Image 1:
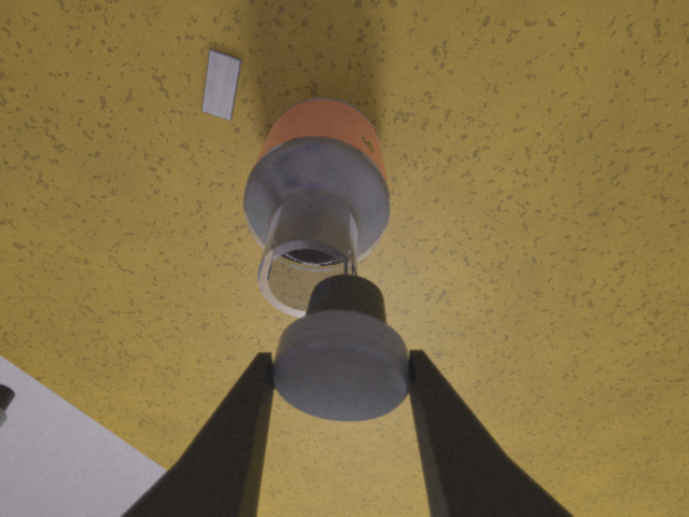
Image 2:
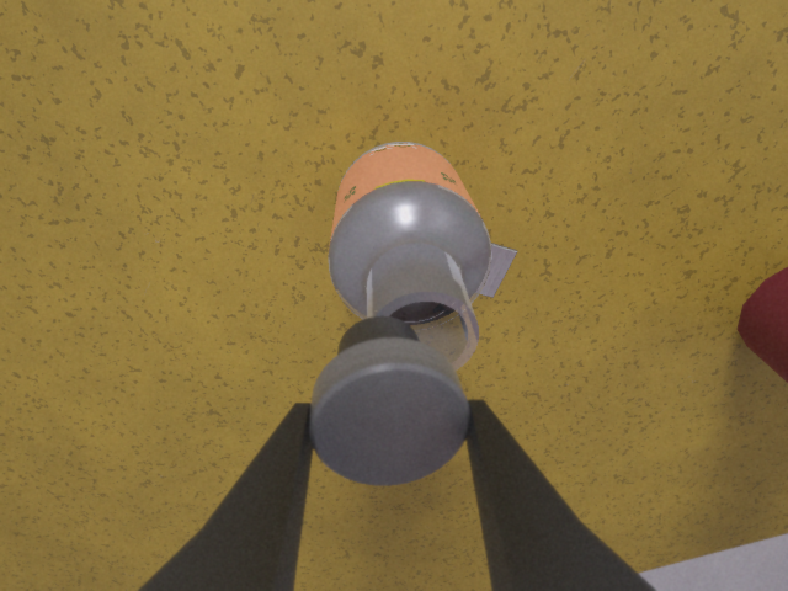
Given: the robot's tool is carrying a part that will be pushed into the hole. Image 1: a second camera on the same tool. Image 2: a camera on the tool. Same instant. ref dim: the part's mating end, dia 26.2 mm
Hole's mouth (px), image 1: (307, 282)
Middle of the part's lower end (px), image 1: (347, 301)
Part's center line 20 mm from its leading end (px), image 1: (342, 352)
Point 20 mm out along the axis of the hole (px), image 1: (301, 325)
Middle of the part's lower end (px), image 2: (379, 351)
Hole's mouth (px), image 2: (423, 339)
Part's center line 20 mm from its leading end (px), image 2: (386, 398)
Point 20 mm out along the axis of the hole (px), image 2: (431, 385)
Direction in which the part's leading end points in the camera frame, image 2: [-0.10, -0.46, 0.88]
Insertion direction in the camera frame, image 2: [-0.03, -0.53, 0.85]
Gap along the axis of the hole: 7.5 mm
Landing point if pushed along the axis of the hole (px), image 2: (378, 335)
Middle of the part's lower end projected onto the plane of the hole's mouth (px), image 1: (347, 286)

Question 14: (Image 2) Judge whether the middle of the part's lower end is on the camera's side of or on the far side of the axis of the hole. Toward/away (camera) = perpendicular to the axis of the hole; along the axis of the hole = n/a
Camera's side

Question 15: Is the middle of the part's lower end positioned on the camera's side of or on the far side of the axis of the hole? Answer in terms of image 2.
Camera's side

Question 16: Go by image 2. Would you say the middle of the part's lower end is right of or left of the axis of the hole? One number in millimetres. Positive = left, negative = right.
13.2

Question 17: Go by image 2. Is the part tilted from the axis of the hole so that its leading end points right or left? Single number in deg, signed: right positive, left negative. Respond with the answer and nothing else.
-4

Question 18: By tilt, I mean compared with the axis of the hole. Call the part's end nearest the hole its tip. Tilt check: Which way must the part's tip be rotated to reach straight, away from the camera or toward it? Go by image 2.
The tip must be rotated 4° toward the camera.

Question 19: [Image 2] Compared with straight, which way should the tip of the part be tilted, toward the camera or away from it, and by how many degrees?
Toward the camera, 4°
